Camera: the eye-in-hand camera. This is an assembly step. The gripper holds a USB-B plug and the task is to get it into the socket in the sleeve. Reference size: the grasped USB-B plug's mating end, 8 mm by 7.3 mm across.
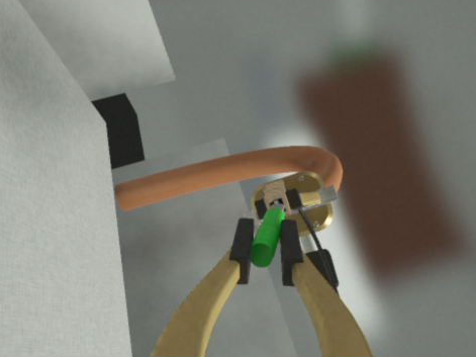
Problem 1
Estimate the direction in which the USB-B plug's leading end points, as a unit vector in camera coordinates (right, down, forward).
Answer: [0.17, -0.24, 0.95]

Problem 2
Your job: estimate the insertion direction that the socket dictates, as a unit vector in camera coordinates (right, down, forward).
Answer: [0.02, -0.26, 0.97]

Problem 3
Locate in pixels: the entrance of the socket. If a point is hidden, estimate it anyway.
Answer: (277, 206)

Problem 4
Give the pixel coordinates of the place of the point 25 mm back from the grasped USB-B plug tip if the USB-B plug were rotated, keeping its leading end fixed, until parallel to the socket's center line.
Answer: (278, 229)

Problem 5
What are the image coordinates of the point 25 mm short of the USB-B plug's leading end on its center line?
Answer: (270, 228)

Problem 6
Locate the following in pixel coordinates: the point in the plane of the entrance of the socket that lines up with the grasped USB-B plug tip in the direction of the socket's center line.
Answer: (277, 206)

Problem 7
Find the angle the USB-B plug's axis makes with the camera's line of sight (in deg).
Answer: 22

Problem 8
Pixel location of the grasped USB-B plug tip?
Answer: (277, 210)

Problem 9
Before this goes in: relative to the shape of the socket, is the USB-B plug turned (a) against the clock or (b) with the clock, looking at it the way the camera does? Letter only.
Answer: b

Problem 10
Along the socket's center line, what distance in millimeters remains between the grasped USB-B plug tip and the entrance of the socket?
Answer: 6.1 mm

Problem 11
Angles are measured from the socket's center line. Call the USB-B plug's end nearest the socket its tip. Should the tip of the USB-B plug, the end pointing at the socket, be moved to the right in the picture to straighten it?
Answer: No

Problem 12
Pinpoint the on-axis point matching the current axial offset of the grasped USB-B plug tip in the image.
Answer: (277, 210)
